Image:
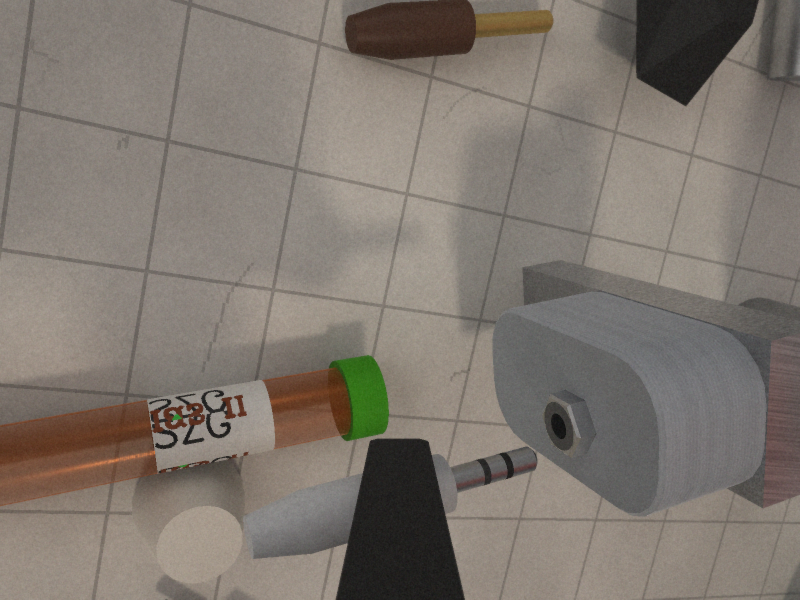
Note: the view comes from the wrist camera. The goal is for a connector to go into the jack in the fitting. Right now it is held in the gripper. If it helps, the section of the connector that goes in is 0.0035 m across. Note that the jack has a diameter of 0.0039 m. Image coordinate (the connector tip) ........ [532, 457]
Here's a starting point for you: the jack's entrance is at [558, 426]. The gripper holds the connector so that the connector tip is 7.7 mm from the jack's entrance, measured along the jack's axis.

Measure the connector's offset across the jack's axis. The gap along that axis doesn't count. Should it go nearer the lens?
No
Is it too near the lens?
Yes
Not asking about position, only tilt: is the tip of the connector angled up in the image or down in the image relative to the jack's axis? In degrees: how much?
down, 0.7°
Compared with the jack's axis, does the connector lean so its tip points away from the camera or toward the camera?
away
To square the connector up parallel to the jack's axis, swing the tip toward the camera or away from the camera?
toward
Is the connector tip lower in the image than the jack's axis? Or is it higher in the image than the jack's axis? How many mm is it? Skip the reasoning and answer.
lower, 3.3 mm
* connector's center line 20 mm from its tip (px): [402, 494]
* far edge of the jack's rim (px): [552, 428]
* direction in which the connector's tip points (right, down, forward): [0.91, -0.15, 0.38]
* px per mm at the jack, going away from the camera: 3.4
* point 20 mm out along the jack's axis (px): [437, 460]
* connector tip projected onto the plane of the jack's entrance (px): [578, 444]
